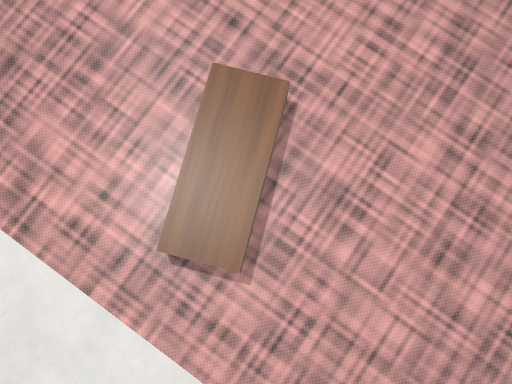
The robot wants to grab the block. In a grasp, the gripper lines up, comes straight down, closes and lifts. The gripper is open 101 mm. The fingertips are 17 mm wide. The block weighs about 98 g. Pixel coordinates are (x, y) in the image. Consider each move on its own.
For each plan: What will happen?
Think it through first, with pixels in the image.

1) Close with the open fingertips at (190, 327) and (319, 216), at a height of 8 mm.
Way in: clear.
The fingers overlap it by 21 mm from their tips.
They only catch its edge, so the first finger pushes it aside.
Answer: A finger catches its edge, and pushes it aside.

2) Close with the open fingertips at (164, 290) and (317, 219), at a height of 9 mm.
Way in: clear.
The fingers overlap it by 20 mm from their tips.
They meet a corner or a slope.
That's too steep for friction to hold.
Answer: It slips out as the fingers close.

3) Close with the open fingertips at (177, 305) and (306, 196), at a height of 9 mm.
Way in: clear.
The fingers overlap it by 20 mm from their tips.
They meet a corner or a slope.
That's too steep for friction to hold.
Answer: It slips out as the fingers close.

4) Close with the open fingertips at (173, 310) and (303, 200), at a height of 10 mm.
Way in: clear.
The fingers overlap it by 19 mm from their tips.
They meet a corner or a slope.
That's too steep for friction to hold.
Answer: It slips out as the fingers close.

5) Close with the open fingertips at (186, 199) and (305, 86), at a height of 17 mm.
Way in: a finger hits the block at (175, 187).
Answer: A finger hits the block on the way in.

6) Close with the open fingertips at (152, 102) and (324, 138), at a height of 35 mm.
Way in: clear.
Between the pads: nothing. They close 6 mm short of it.
Answer: The fingers miss it, and close on air.

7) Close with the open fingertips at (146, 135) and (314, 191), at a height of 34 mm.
Way in: clear.
Between the pads: nothing. They close 5 mm short of it.
Answer: The fingers miss it, and close on air.
